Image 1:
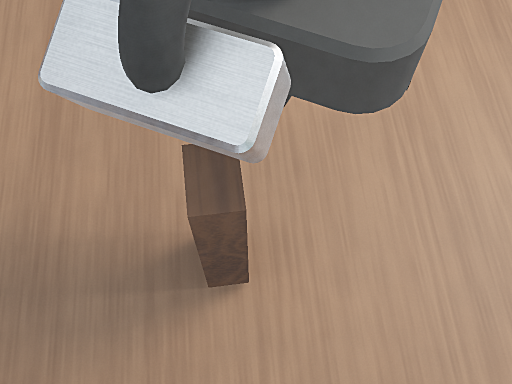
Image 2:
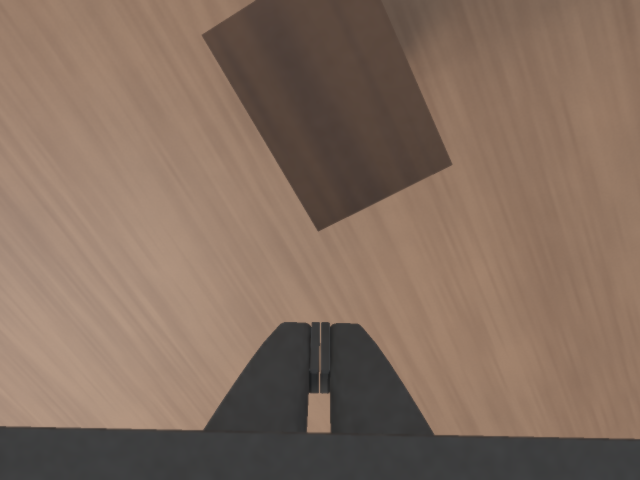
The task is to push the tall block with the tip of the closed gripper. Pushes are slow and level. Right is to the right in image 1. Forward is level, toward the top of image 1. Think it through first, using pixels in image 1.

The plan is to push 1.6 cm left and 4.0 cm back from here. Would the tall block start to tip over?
Center of mass: (220, 224)
Path: (262, 104) to (224, 182)
The push is 8.2 cm up, and the edge of the base is 1.8 cm past the center of mass.
Tipping takes table friction over about 0.2, and most tables have more.
Answer: Yes.
